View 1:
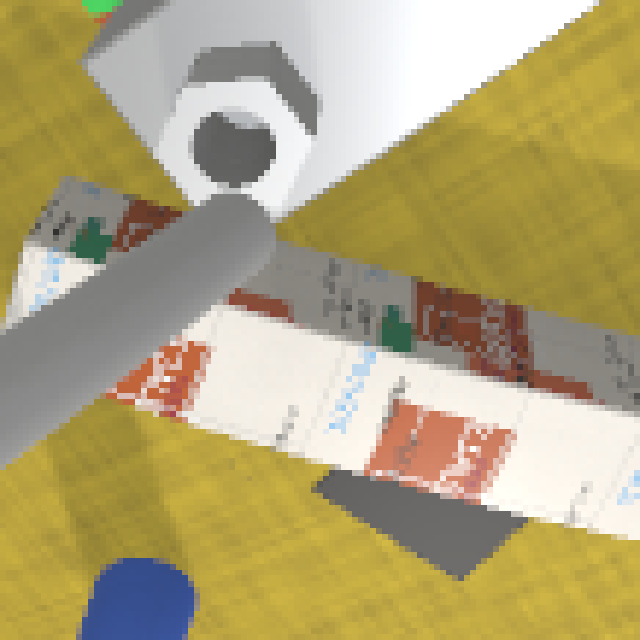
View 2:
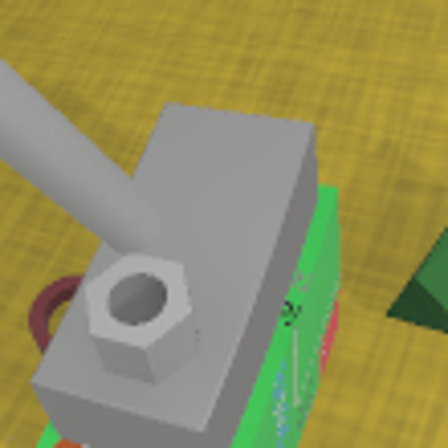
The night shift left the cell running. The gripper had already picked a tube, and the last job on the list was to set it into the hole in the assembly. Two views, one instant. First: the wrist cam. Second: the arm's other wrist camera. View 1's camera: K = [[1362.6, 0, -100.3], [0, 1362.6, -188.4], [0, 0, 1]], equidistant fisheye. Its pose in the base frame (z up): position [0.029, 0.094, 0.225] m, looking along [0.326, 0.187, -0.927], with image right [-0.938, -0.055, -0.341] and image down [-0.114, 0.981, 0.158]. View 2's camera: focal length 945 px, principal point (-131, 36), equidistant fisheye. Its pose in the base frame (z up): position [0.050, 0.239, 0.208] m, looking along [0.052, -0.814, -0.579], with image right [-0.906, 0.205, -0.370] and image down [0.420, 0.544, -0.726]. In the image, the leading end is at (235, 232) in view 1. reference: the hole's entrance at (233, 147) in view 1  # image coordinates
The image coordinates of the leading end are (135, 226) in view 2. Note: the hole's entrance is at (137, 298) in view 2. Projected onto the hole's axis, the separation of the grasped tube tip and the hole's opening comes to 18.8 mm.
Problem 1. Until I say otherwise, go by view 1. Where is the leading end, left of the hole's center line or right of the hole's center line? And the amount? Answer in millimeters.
right, 2.7 mm
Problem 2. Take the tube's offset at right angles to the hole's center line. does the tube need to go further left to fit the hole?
yes
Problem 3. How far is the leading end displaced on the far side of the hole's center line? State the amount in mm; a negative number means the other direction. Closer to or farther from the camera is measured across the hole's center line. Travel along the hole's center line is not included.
0.7
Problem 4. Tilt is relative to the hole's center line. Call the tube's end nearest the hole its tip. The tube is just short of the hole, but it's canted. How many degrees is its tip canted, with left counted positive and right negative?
-20.3°
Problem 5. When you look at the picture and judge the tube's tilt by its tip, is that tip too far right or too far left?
The tip is too far right.
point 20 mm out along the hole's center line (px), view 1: (209, 225)
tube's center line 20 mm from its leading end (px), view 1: (133, 307)
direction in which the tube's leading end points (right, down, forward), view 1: [0.64, -0.08, 0.76]
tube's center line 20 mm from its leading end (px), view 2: (59, 160)
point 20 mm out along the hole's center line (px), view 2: (114, 224)
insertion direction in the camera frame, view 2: [0.37, 0.73, 0.58]
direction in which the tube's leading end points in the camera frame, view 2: [0.67, 0.55, 0.50]
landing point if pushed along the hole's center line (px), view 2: (154, 296)
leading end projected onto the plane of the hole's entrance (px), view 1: (255, 159)
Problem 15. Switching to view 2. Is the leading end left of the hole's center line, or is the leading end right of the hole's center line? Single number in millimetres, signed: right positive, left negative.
2.8
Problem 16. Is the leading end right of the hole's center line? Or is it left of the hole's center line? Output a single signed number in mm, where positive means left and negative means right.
-2.8
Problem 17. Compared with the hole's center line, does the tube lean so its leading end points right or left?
right
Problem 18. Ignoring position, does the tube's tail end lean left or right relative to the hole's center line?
left
